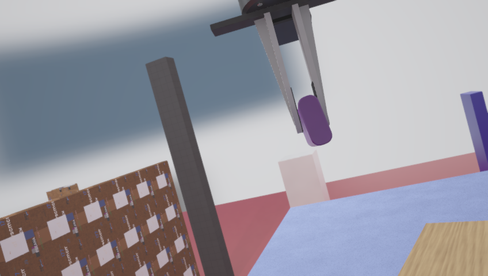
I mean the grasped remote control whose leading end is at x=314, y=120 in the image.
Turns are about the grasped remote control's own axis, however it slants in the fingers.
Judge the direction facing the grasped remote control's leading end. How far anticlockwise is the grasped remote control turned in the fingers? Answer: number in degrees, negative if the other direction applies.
6
